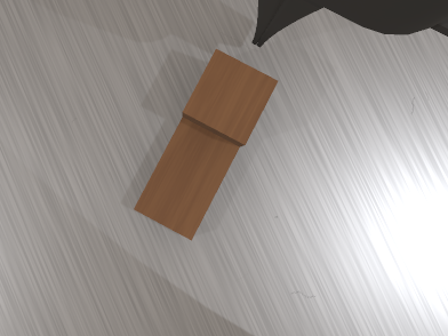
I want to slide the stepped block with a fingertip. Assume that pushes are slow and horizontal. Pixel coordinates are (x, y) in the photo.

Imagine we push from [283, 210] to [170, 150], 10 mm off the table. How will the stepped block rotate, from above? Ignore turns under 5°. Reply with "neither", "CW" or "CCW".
CW
